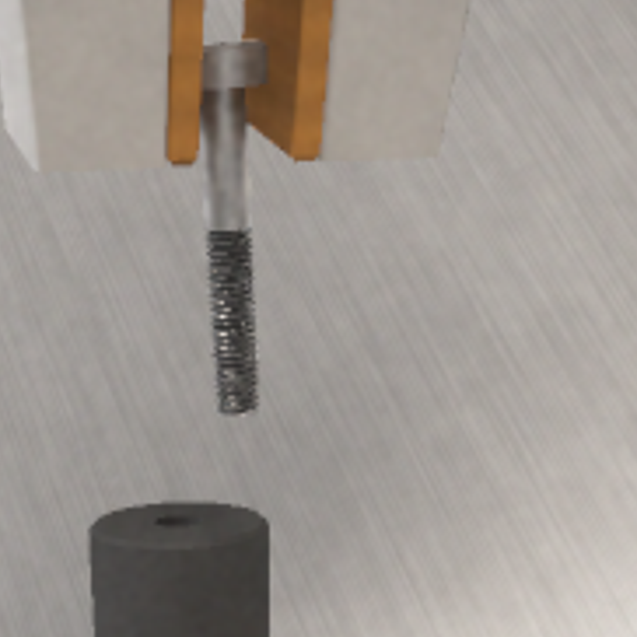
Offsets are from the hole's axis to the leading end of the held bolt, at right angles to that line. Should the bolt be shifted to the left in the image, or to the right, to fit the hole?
It should be shifted to the left.

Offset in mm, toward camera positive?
8.9 mm

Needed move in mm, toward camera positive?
-8.9 mm

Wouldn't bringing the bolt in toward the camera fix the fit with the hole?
No

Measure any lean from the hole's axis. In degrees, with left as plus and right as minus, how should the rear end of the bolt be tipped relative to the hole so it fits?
-2°

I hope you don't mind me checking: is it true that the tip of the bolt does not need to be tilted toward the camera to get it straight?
No

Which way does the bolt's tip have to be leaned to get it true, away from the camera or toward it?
Toward
